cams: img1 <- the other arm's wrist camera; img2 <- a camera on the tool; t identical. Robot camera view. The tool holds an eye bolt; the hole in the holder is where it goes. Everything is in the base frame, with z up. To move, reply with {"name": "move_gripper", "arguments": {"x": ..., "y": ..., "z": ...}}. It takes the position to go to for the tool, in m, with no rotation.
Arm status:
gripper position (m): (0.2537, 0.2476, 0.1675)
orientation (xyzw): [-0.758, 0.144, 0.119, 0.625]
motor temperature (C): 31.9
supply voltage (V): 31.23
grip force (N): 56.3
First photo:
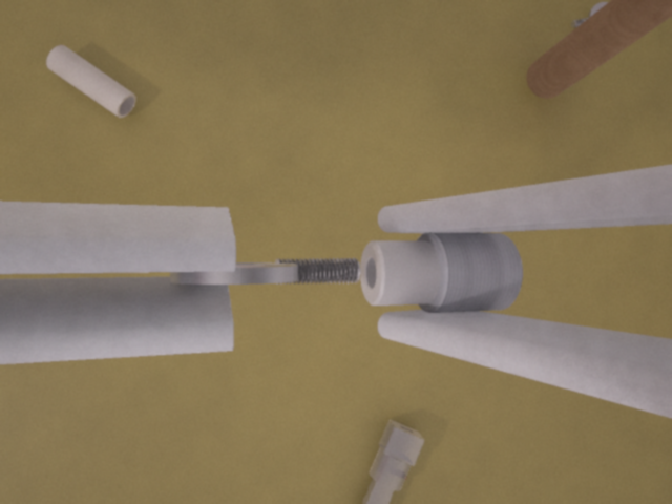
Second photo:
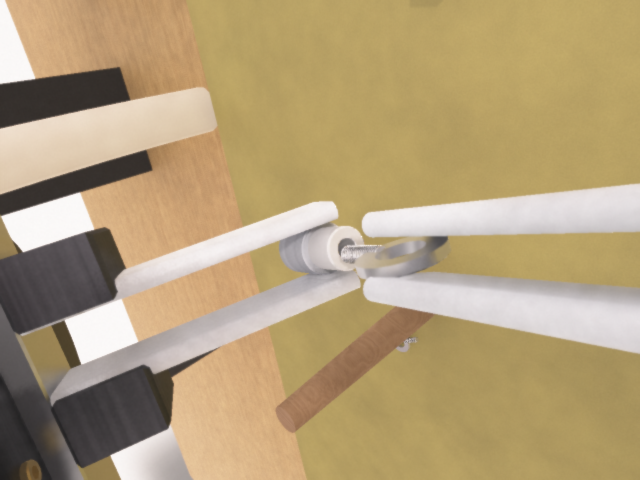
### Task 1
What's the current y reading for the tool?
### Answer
0.2476
